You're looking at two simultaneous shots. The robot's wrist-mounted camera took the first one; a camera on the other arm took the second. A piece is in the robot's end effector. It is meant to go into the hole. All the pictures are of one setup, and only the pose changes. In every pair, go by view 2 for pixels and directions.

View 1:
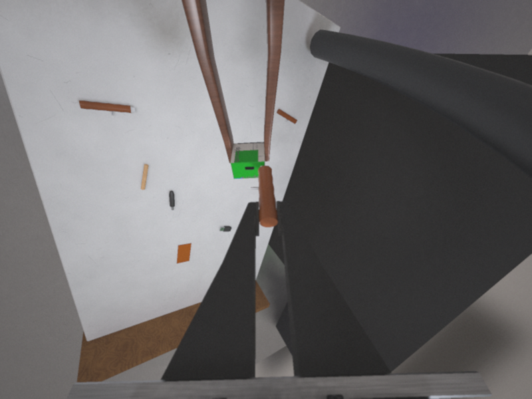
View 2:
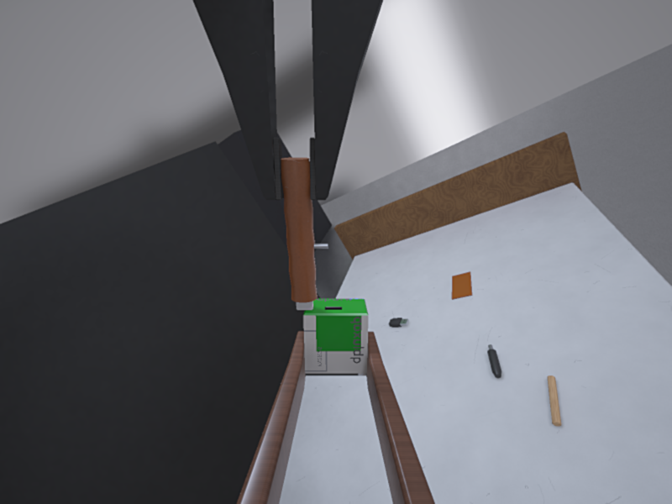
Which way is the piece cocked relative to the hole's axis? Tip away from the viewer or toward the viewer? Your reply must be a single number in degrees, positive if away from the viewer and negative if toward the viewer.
8

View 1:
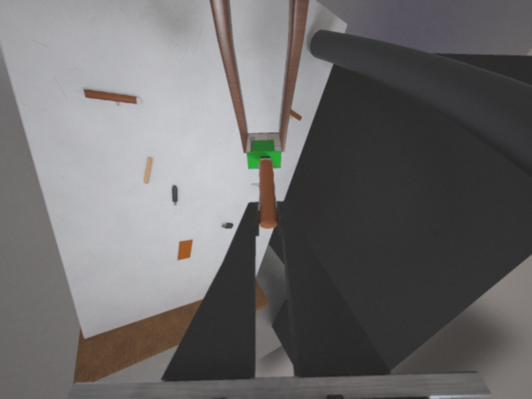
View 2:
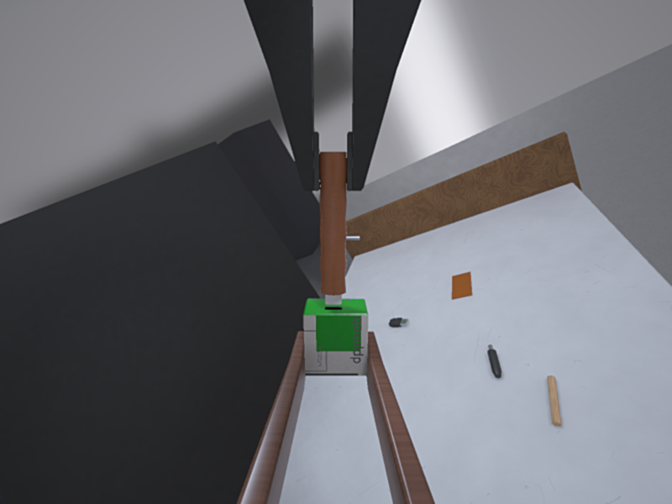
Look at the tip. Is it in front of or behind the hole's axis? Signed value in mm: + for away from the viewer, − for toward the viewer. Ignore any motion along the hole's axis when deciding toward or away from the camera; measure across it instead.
0.0
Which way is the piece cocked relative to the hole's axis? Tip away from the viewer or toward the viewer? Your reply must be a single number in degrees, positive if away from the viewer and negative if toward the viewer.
0

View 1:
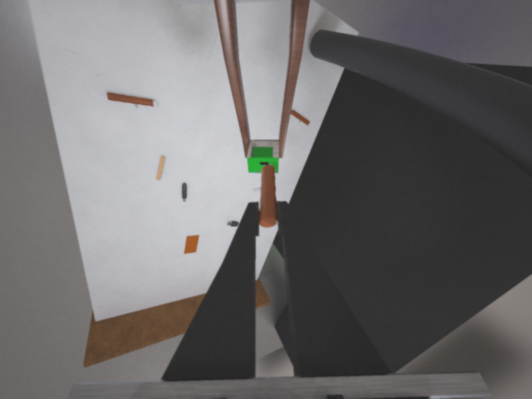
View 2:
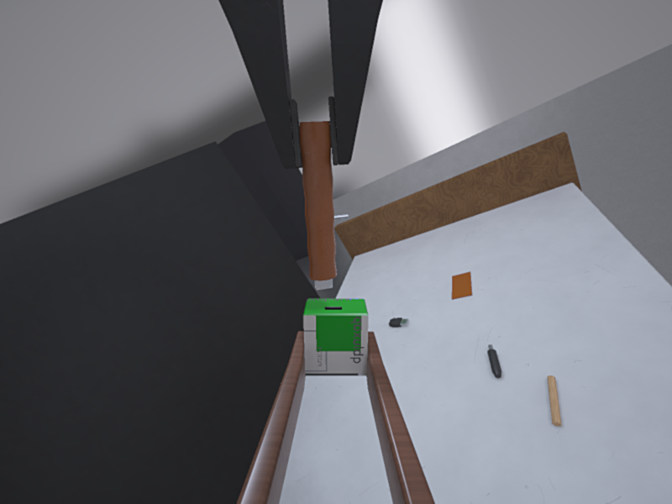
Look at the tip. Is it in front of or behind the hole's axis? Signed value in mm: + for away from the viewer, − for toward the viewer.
-6.3
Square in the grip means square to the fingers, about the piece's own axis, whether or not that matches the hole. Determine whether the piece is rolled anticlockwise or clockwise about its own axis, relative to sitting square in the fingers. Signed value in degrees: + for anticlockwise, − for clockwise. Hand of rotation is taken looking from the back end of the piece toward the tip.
14
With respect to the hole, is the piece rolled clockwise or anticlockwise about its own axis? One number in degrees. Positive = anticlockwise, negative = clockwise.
14
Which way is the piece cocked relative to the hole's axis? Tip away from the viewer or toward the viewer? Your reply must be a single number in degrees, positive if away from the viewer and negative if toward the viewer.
7

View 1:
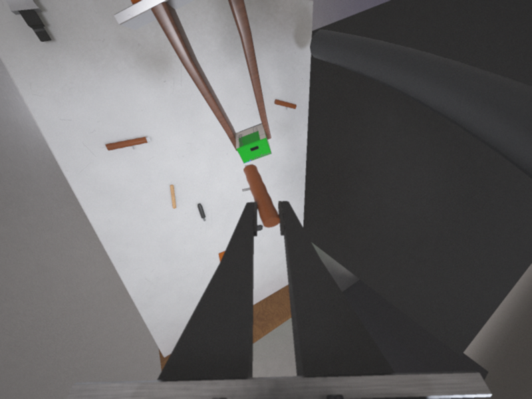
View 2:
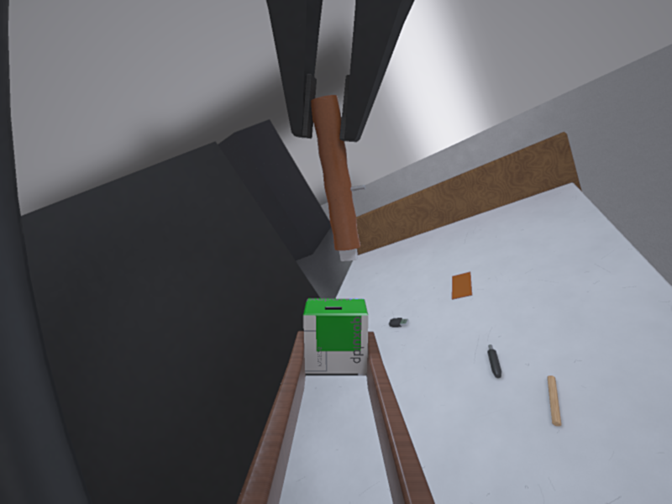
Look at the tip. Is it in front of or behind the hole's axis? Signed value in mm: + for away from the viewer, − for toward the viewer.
0.2
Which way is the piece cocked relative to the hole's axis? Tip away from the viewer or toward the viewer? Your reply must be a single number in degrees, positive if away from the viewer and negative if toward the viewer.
0

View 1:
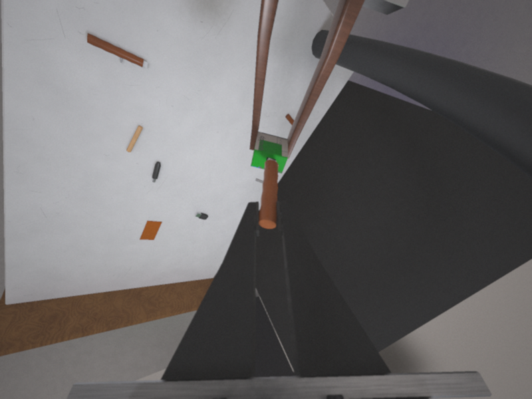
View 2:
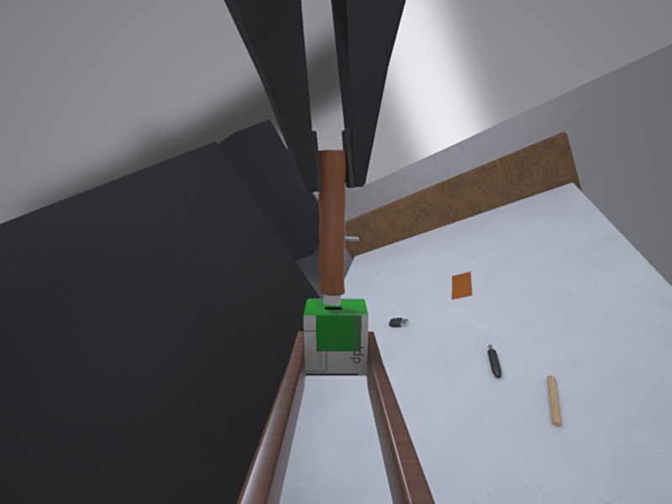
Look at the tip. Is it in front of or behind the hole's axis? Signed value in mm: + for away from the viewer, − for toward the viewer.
-1.6
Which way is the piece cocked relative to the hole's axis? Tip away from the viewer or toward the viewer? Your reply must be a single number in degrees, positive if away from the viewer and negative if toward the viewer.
0
